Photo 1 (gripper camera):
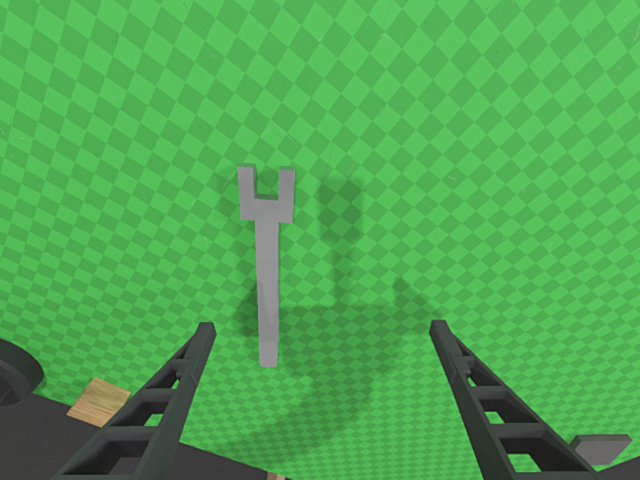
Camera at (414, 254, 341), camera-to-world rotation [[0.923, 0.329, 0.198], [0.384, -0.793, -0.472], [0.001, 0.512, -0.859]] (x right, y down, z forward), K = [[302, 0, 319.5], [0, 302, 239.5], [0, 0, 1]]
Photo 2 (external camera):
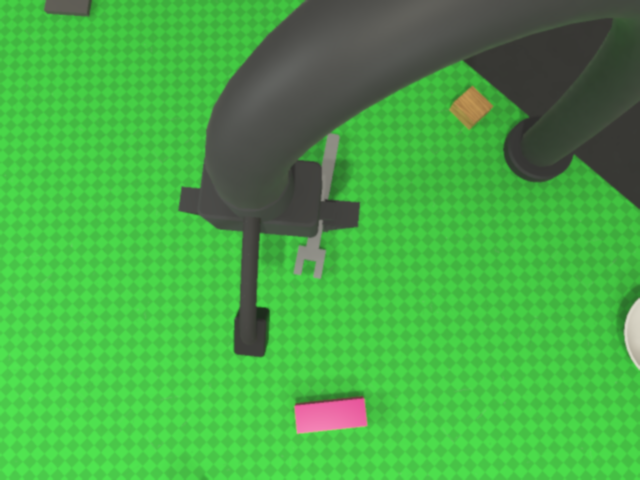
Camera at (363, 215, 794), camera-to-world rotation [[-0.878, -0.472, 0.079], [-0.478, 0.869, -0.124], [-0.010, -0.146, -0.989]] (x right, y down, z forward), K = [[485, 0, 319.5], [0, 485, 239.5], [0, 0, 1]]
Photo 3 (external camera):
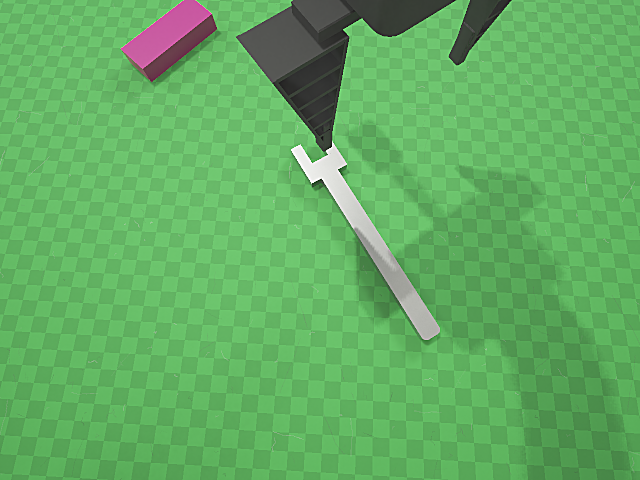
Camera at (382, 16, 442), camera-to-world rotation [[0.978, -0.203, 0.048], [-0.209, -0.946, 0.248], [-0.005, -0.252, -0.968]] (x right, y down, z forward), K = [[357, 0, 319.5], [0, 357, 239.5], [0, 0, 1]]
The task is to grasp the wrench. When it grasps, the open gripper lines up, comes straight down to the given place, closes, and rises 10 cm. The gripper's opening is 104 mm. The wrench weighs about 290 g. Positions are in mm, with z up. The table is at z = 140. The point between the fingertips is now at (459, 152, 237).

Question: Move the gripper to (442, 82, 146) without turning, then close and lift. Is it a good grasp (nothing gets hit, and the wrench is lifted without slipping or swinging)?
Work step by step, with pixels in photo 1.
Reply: Open fingertips: (210, 294) and (333, 292)
Their height above the table: 6 mm
Way in: clear.
The fingers overlap it by 4 mm from their tips.
Width at the pads: 16 mm
Once gripped, the pads press on it head-on.
Weight: about 290 g
Center of mass: (268, 275), 18 mm horizontally from the middle of where it's gripped
The pads can hold that.
Answer: Yes.

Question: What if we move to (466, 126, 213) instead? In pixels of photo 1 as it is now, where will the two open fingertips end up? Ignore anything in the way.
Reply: (229, 329) and (402, 328)
